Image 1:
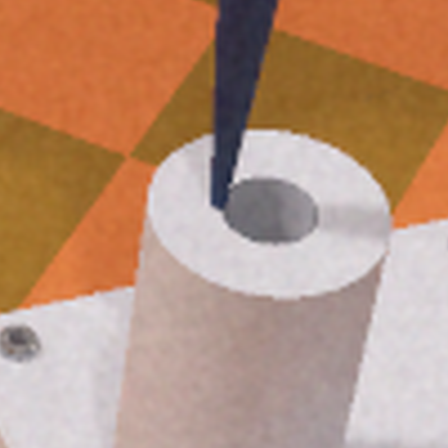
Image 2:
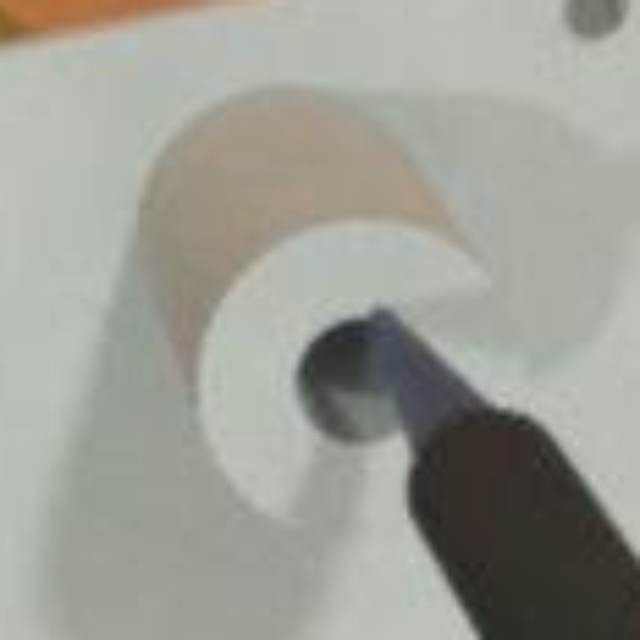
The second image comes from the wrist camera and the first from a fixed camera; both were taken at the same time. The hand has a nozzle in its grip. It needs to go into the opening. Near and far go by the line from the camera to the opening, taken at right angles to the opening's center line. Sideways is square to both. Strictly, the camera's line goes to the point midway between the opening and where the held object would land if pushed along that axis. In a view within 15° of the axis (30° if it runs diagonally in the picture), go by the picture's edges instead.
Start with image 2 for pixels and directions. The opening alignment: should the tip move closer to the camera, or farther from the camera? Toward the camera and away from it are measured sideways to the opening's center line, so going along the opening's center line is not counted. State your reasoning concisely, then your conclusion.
Image 2: tip at [379, 315], opening at [362, 380]
Image 1: tip at [218, 204], opening at [269, 210]
Let g be the gap along the axis, d the offset away from image 2's camera, and s the offset to the right in image 2
s ≈ 3.0 mm
In image 2 it looks -3.2 mm out along the axis: 0.32 g + 0.95 d - 0.01 s = -3.2
In image 1 it looks -0.2 mm out along the axis: 0.74 g + 0.49 d + 0.46 s = -0.2
Solving: g = 0.1 mm, d = -3.4 mm
Final answer: farther
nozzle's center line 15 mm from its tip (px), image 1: [237, 71]
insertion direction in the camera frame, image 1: [-0.05, 0.68, 0.73]
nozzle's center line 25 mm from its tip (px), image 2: [449, 426]
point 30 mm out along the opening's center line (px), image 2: [437, 527]
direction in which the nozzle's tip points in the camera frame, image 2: [-0.17, -0.30, 0.94]
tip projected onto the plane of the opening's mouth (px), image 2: [379, 315]
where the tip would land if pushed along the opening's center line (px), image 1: [218, 205]
